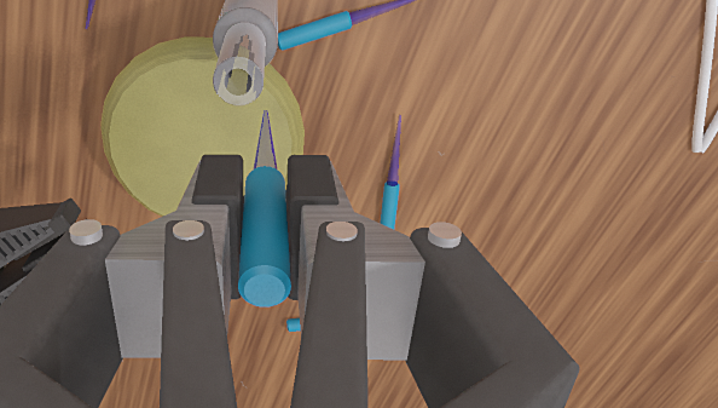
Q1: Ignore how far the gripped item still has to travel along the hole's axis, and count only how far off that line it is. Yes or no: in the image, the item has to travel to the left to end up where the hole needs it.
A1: Yes
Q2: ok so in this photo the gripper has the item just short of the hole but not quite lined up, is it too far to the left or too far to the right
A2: too far to the right
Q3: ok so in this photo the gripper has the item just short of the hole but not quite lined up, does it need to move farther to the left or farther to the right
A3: farther to the left
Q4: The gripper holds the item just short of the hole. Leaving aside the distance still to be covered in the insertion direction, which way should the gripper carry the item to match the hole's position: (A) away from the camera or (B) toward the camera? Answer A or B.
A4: B
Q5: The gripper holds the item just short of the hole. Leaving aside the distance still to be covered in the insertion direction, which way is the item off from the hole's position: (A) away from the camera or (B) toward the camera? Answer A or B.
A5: A
